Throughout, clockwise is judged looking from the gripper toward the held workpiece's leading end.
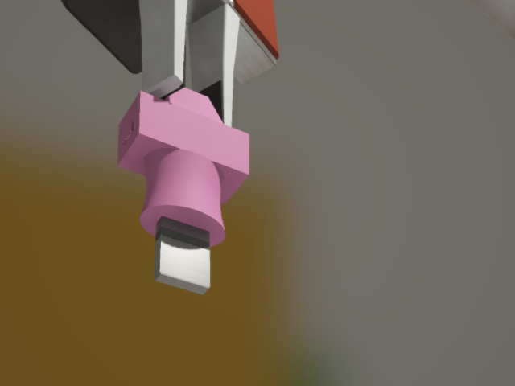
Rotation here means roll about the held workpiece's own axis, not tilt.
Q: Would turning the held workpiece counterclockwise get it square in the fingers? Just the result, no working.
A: Yes

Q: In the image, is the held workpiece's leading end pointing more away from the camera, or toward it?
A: Toward
